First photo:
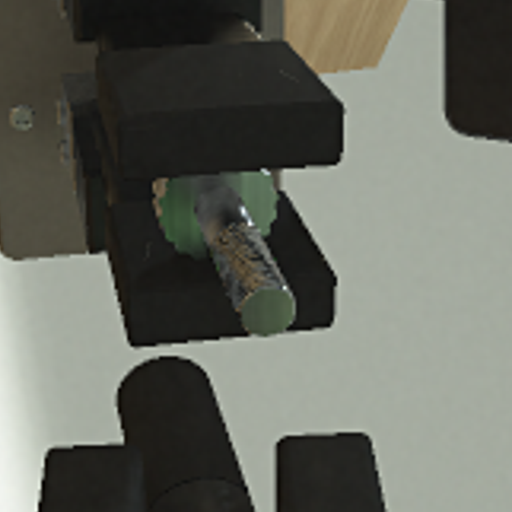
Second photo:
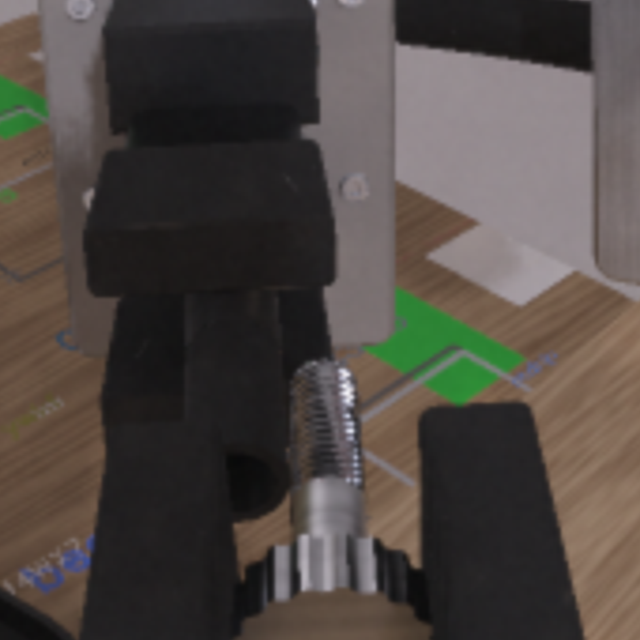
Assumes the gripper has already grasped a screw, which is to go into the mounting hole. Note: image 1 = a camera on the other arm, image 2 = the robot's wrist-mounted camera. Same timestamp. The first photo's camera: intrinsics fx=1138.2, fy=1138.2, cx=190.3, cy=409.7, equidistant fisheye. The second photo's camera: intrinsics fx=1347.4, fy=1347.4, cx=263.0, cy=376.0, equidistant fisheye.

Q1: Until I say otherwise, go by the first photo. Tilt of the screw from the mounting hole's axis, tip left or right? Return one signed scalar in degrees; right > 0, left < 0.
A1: 0
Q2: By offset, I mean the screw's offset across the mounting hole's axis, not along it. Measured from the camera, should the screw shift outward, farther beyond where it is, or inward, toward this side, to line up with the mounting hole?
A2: Outward
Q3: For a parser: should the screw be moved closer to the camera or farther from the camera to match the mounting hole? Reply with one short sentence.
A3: It should be moved farther from the camera.
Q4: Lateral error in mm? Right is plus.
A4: 12.6 mm
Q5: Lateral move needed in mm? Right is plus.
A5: -12.6 mm
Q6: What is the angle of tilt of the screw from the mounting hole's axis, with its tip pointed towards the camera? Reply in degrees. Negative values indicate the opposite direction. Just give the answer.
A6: 3
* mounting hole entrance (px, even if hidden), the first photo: (164, 396)
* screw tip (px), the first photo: (268, 312)
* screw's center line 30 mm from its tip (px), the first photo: (212, 194)
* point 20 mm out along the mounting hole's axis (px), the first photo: (135, 297)
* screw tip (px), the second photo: (324, 386)
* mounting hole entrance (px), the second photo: (236, 483)
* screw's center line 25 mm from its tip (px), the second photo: (331, 598)
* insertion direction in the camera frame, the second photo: [-0.03, -0.61, 0.79]
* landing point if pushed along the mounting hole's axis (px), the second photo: (323, 384)
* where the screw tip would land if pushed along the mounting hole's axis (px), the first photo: (268, 313)
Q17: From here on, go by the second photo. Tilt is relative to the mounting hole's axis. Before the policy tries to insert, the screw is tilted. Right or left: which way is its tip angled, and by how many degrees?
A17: Right, 2 degrees
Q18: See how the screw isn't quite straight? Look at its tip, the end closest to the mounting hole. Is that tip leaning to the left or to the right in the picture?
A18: Right
